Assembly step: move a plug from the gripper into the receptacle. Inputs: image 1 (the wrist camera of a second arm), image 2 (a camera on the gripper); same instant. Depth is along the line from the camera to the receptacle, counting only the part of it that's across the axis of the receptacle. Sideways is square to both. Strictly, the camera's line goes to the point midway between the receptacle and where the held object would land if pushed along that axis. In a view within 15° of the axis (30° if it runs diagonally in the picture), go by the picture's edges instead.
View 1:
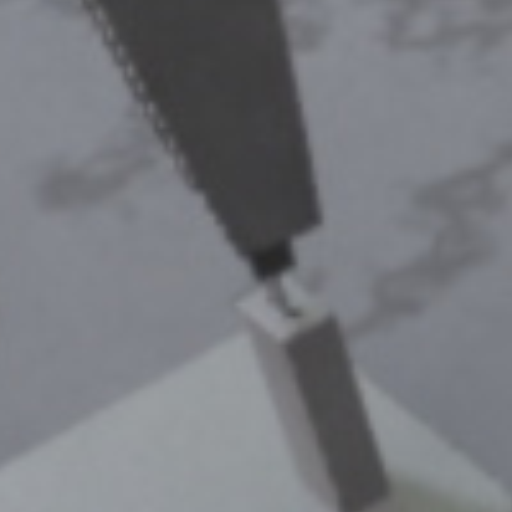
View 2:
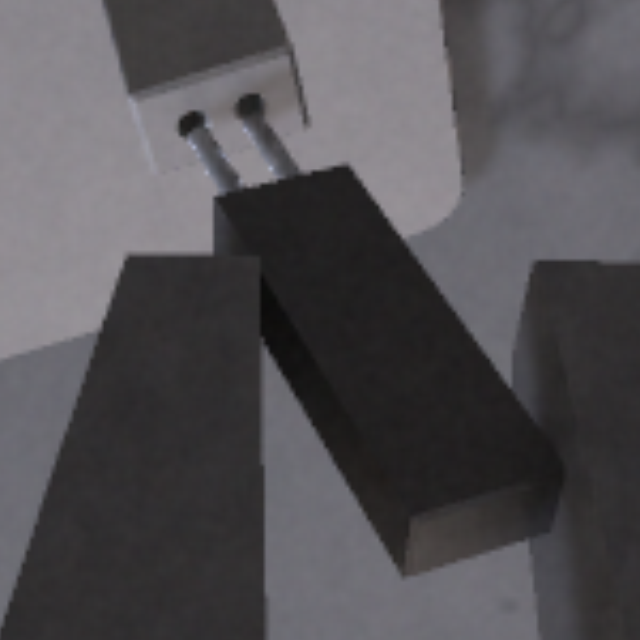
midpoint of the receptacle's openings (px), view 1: (284, 305)
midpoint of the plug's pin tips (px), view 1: (279, 303)
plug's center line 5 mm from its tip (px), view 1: (270, 271)
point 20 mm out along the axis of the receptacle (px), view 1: (232, 151)
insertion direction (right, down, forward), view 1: [0.11, 0.76, 0.64]
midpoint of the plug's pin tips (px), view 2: (226, 129)
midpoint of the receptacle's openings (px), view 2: (222, 116)
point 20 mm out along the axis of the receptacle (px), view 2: (300, 354)
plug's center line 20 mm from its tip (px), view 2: (371, 350)
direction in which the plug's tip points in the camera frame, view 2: [-0.36, -0.68, 0.64]
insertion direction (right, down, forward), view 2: [-0.19, -0.73, 0.66]
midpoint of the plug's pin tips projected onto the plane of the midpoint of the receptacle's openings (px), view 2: (224, 123)
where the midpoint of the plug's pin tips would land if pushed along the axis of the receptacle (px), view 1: (280, 308)
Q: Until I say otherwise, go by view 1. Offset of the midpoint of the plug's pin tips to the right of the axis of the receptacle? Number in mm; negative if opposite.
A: -1
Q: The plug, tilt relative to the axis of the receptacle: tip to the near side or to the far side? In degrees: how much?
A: 10° to the far side
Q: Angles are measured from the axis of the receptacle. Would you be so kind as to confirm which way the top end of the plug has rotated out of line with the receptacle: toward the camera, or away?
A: Toward
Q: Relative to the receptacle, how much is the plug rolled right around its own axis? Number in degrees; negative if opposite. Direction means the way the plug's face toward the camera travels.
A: -13
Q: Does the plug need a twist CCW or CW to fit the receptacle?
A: It needs a 13° twist CCW.
